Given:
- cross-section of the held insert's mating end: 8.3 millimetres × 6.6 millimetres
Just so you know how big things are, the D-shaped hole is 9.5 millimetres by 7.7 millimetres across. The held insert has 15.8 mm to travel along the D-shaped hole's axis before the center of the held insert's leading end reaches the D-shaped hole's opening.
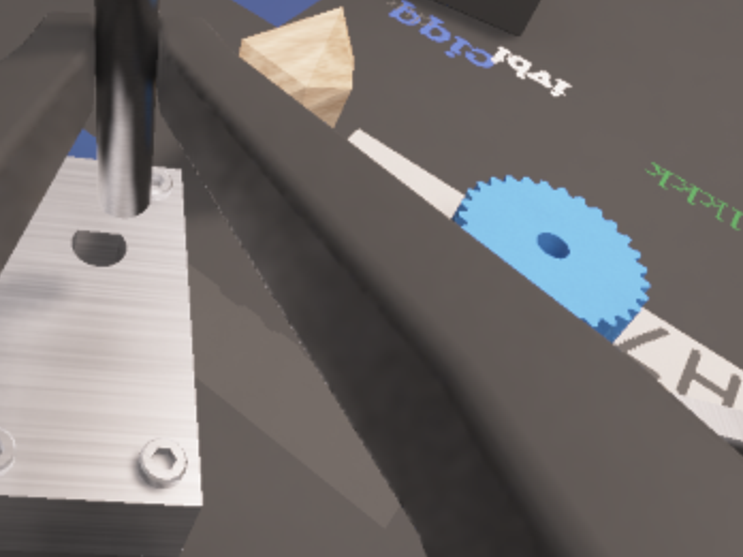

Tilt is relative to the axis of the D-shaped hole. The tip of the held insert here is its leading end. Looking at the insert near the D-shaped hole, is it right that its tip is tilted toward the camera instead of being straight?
No
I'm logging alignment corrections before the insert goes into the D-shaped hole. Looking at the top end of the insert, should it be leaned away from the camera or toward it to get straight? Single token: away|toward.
away
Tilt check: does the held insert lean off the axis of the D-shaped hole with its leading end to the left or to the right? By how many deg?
8° right
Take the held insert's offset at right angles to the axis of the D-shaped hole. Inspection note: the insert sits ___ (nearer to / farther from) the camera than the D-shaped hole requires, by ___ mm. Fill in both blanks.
Nearer to, 3.8 mm
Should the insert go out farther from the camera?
Yes
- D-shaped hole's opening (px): [99, 245]
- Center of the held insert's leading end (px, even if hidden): [124, 199]
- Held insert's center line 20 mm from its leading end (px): [125, 104]
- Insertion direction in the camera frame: [-0.20, 0.73, 0.65]
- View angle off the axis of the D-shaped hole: 42°
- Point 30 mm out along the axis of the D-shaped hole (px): [128, 113]
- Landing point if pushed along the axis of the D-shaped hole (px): [108, 264]
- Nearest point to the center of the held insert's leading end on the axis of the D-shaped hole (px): [113, 179]
